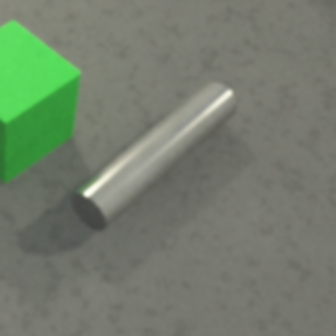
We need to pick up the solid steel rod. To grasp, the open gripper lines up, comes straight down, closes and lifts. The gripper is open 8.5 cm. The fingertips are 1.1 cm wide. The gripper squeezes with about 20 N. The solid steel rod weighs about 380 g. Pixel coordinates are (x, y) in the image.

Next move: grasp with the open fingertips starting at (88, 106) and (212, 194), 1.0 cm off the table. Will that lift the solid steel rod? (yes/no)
yes
